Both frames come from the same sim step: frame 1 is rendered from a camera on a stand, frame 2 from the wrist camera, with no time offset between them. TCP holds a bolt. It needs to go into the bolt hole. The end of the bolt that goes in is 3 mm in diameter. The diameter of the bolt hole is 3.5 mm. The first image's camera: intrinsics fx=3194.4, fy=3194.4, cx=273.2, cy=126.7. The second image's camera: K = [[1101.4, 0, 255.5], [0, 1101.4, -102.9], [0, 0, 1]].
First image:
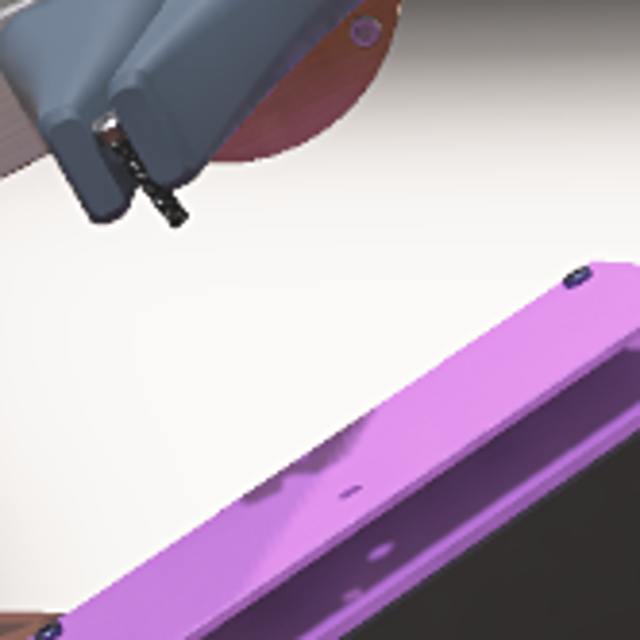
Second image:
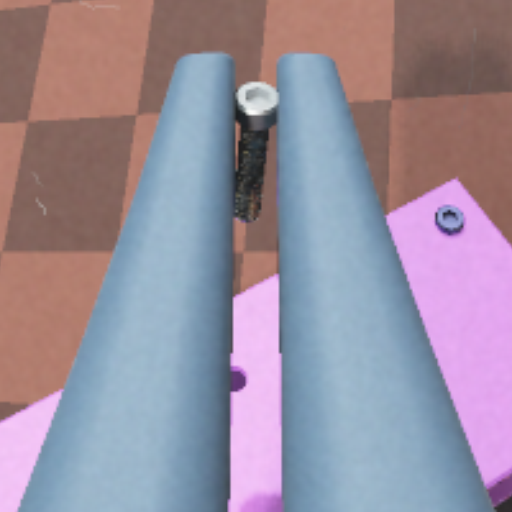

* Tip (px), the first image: (180, 221)
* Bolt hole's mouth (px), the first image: (349, 492)
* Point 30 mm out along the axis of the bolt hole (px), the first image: (233, 287)
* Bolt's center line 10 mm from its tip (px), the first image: (134, 159)
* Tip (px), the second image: (246, 212)
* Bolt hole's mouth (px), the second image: (234, 378)
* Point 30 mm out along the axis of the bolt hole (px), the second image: (230, 262)
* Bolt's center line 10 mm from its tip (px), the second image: (253, 143)
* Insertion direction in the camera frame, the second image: [0.00, 0.73, 0.68]
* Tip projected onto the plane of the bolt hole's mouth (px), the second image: (248, 378)
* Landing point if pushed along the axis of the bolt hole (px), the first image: (336, 498)
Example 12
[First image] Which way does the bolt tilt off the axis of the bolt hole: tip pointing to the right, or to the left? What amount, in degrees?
7 degrees right
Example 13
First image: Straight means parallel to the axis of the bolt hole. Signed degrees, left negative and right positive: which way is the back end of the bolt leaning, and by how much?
-7°
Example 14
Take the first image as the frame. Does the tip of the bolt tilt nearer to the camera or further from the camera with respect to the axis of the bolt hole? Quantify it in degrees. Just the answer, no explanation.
9 degrees further
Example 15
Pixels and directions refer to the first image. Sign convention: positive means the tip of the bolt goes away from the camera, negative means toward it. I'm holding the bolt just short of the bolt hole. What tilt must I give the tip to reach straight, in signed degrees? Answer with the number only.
-9
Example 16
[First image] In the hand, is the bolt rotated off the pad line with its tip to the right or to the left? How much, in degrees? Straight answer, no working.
4 degrees right
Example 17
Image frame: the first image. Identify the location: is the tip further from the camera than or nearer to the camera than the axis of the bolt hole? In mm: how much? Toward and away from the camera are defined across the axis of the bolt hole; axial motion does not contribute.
0.4 mm further
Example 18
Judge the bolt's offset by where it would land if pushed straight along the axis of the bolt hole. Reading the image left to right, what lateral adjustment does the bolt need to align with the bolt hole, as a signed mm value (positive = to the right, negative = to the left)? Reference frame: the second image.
-1.8 mm
